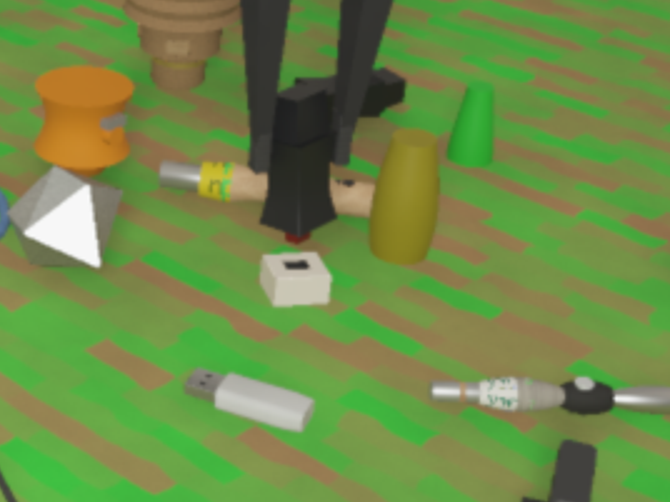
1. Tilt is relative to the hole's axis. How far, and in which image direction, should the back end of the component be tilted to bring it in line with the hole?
5.6° to the right

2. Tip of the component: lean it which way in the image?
Left

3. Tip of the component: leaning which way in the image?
Right

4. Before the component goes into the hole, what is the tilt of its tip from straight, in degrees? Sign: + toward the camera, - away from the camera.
+4.5°

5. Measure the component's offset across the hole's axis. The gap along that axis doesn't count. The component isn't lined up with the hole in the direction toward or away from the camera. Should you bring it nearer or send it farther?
Farther

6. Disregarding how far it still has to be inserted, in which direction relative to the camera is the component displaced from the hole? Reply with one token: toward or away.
toward

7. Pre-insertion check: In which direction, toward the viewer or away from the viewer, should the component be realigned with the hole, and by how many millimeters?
Away from the viewer, 18 mm
